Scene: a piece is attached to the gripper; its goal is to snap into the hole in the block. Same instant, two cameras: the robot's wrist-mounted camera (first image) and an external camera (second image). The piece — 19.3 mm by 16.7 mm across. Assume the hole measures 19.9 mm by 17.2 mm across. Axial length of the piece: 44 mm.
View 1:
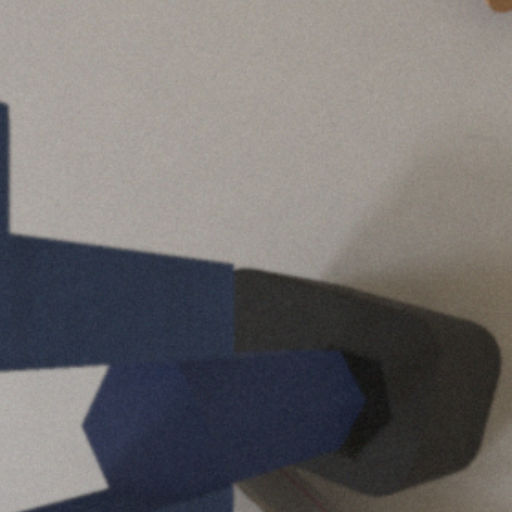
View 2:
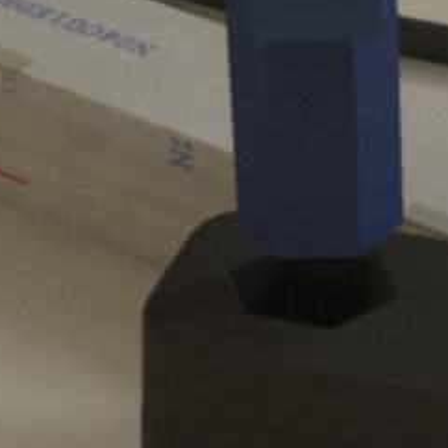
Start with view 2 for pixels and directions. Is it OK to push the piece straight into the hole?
Not yet. Tilt the piece's back end 4 degrees to the right and 2 degrees nearer to the camera, pivoting on its tip. Roll it 15 degrees clockwise, as seen from its back end. Shift the piece 1.0 mm to the left and 0.6 mm further from the camera. Then push it straight in.
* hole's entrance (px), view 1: (343, 400)
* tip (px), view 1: (314, 398)
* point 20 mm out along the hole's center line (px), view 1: (279, 405)
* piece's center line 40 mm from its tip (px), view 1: (164, 426)
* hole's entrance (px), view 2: (309, 279)
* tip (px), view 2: (320, 223)
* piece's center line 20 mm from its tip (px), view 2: (313, 66)
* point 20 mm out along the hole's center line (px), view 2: (315, 130)
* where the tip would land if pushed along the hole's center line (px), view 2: (317, 282)
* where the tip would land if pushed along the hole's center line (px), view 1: (338, 397)
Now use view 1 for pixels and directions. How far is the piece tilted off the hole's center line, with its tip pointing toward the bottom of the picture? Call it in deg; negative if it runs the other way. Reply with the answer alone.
-3
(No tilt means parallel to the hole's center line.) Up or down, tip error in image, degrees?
Up 3°
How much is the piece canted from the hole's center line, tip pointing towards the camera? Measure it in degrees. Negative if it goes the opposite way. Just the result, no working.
-4
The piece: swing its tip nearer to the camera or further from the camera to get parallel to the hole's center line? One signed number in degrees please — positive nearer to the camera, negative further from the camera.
4
